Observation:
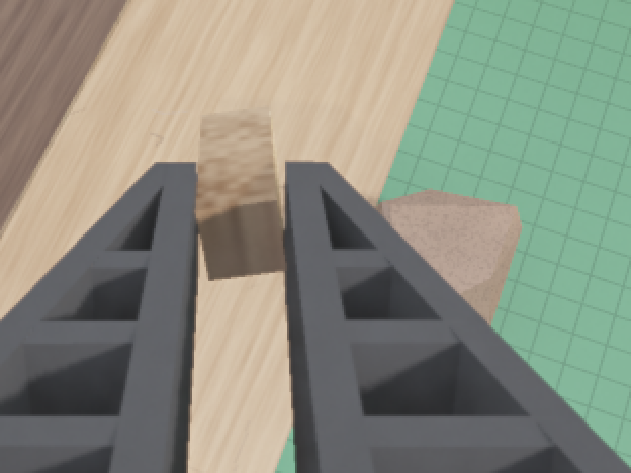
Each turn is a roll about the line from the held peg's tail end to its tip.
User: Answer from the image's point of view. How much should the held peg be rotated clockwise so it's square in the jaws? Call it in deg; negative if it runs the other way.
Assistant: 8

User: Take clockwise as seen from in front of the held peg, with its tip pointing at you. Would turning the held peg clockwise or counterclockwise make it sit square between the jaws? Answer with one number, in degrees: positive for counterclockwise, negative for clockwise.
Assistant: 8

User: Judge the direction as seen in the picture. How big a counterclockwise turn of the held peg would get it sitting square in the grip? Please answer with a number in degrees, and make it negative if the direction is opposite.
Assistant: -8

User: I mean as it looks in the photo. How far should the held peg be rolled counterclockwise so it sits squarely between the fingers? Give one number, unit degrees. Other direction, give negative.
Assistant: -8
